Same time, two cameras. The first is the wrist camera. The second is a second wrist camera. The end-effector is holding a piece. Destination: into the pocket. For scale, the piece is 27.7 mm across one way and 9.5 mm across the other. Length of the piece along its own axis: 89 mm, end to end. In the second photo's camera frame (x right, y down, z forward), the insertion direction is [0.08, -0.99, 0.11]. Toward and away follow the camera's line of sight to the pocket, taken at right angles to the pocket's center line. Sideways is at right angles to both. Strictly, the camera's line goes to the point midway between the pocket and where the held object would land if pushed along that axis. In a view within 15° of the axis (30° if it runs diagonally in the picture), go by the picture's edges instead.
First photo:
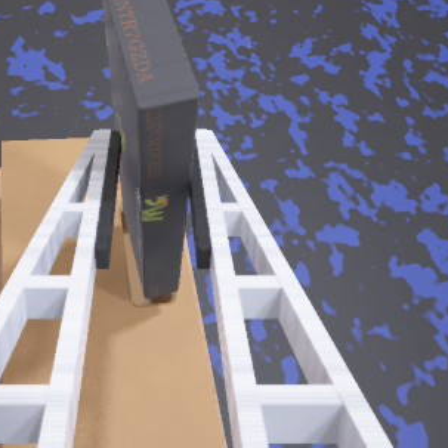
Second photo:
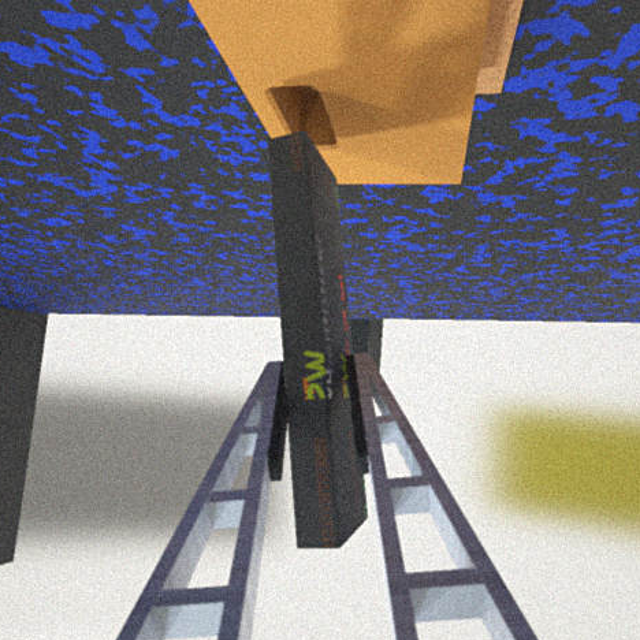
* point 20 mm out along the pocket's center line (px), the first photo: [157, 222]
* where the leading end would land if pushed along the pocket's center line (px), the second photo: [308, 114]
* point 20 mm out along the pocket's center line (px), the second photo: [299, 195]

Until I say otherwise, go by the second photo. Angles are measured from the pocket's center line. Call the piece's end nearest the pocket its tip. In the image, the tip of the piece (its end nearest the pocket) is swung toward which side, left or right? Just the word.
left

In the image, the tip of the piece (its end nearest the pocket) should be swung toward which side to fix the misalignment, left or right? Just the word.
right
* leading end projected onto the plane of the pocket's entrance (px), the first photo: [142, 263]
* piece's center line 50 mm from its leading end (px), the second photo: [321, 358]
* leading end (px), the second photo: [304, 160]
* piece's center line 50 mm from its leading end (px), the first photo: [148, 156]
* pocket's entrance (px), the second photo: [306, 121]

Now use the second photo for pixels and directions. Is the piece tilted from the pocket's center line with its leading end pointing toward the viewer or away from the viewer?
away

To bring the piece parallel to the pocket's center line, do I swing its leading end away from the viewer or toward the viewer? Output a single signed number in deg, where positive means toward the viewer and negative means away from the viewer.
3
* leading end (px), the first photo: [149, 246]
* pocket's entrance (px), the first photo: [146, 251]

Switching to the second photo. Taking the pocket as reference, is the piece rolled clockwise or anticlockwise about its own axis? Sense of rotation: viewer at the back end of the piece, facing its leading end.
anticlockwise

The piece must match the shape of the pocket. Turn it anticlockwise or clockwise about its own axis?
clockwise
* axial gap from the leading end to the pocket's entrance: 12 mm

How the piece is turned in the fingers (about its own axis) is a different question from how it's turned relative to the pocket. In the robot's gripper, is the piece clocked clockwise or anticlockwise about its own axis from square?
anticlockwise

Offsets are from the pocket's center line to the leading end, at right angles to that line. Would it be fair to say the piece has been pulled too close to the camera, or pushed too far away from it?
pulled

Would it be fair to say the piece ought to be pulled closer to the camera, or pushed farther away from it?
pushed

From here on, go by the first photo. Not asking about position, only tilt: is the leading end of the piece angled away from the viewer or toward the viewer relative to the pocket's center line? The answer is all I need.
away

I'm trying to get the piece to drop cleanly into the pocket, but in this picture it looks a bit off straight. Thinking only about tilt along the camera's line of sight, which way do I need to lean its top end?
Away from the camera
